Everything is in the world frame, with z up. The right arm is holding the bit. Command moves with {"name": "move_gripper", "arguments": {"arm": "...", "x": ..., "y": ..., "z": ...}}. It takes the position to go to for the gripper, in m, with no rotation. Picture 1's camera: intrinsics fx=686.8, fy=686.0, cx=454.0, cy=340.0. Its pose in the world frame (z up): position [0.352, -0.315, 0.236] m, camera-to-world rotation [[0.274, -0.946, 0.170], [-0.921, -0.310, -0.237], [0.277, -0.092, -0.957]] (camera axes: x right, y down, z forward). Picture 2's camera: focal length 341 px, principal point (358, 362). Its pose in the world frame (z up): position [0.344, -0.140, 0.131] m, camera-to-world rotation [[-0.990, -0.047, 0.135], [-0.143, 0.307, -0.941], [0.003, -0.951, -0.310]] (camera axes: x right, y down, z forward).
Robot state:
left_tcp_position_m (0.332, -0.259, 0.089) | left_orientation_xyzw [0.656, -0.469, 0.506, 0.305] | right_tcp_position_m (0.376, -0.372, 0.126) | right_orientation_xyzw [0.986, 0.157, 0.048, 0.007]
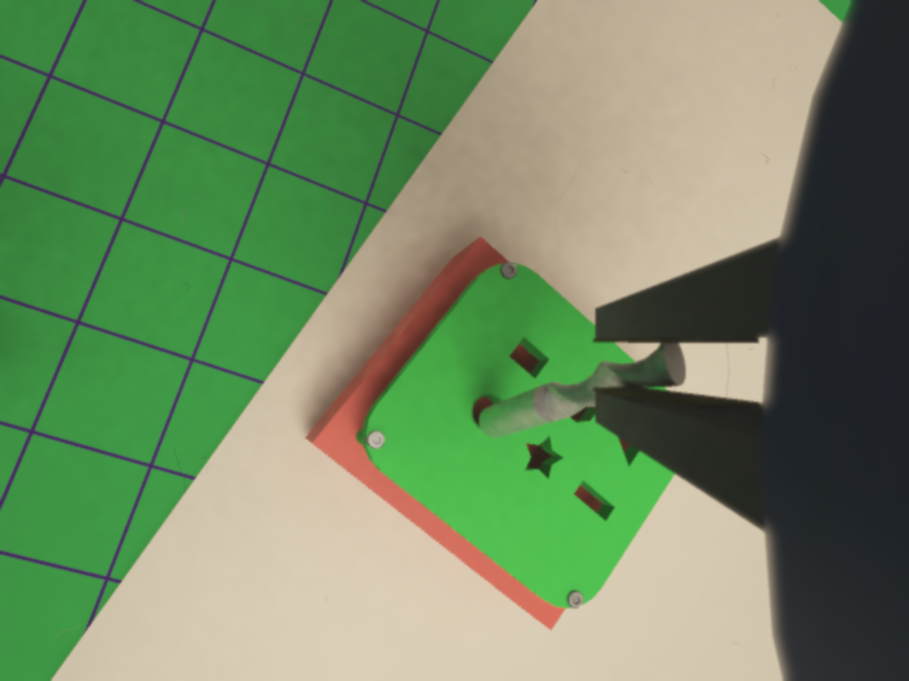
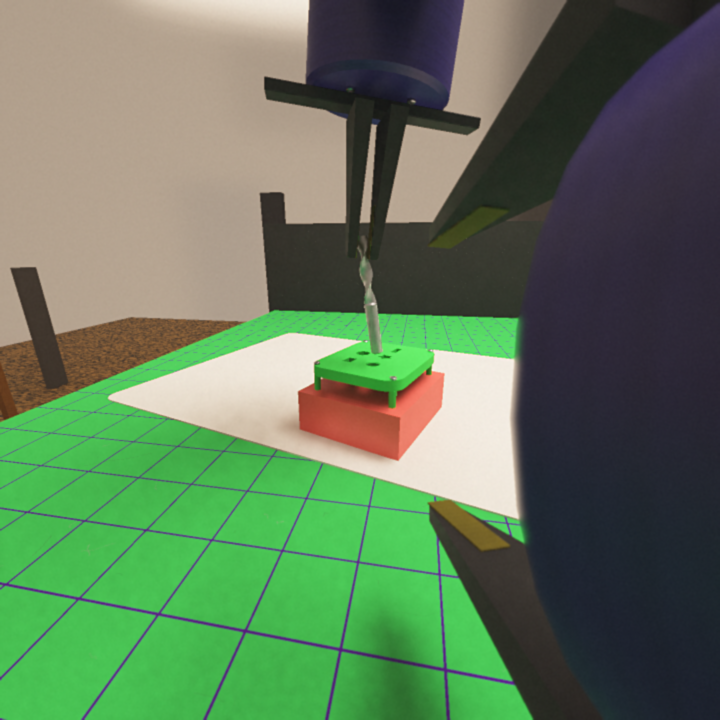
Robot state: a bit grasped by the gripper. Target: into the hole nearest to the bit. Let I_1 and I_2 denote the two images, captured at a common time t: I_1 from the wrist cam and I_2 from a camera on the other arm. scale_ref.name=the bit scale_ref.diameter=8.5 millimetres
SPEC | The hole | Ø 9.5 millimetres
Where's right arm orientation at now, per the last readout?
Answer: [0.986, 0.157, 0.048, 0.007]

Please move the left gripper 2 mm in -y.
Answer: {"name": "move_gripper", "arguments": {"arm": "left", "x": 0.332, "y": -0.261, "z": 0.089}}

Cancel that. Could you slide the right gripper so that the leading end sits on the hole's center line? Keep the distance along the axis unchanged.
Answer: {"name": "move_gripper", "arguments": {"arm": "right", "x": 0.379, "y": -0.373, "z": 0.126}}
